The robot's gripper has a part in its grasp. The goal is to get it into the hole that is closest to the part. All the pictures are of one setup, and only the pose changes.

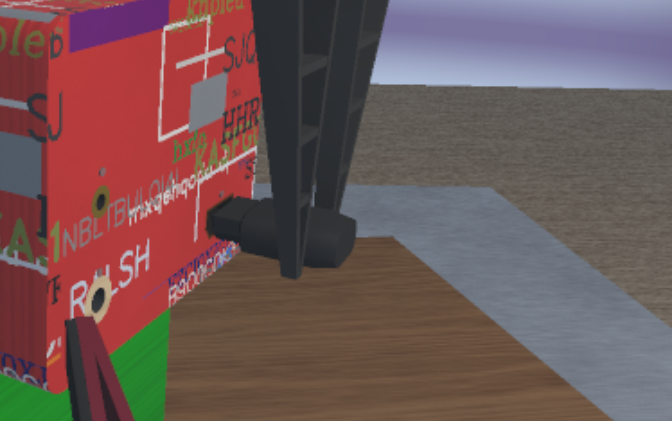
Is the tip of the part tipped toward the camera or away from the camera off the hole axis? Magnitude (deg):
0°
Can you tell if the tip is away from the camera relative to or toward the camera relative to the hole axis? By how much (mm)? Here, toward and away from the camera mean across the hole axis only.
0 mm
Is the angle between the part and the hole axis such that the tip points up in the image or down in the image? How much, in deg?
1° down
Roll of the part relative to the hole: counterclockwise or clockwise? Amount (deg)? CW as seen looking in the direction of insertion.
4° counterclockwise
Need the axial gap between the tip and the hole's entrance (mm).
1

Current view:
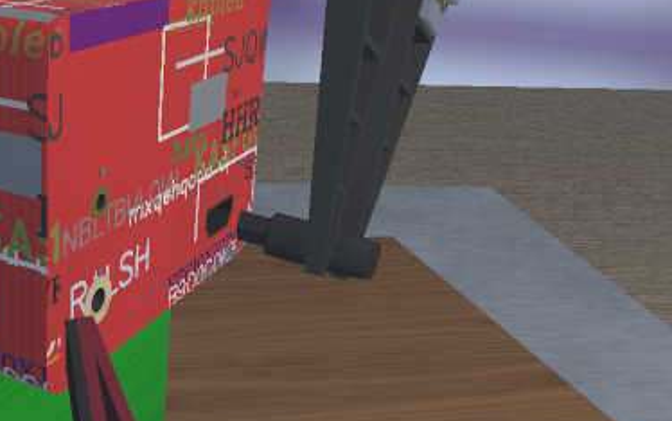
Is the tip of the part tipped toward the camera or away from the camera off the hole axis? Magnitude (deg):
3° toward
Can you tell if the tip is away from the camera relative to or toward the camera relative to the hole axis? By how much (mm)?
2 mm toward
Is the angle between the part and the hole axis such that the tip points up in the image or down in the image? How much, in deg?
2° up
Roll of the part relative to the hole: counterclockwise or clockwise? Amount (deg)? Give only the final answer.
24° clockwise
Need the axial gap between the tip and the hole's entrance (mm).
9

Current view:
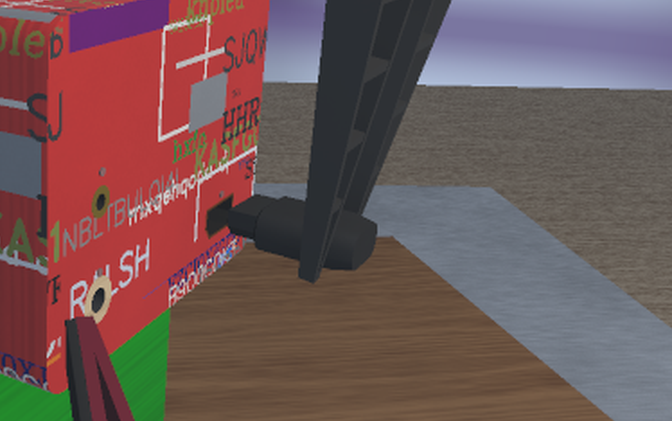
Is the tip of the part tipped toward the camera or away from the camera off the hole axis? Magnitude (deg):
3° away
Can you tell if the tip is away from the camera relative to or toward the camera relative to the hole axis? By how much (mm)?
4 mm toward
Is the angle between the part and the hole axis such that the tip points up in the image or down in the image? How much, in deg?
1° up
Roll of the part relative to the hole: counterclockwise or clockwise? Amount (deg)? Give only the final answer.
0°
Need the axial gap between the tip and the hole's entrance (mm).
8

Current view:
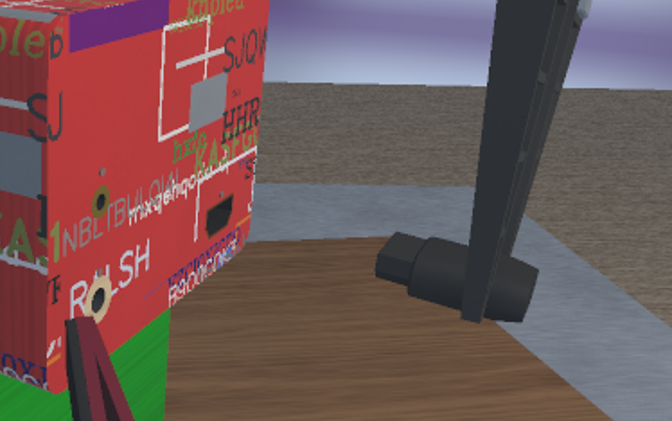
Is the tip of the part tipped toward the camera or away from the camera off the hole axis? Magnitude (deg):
1° toward
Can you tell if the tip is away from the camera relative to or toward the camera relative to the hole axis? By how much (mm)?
0 mm
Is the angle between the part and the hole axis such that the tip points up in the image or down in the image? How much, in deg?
2° up
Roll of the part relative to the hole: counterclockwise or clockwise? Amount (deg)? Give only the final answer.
2° counterclockwise
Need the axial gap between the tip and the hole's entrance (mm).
46

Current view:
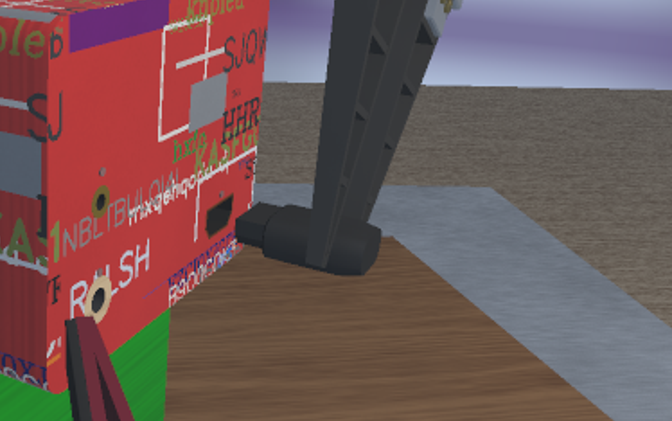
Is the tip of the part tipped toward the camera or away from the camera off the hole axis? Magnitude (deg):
0°
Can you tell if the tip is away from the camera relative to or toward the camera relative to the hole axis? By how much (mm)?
0 mm
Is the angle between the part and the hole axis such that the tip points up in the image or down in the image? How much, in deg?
0°
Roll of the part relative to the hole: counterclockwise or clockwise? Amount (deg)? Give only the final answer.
0°
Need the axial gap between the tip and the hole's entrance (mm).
8
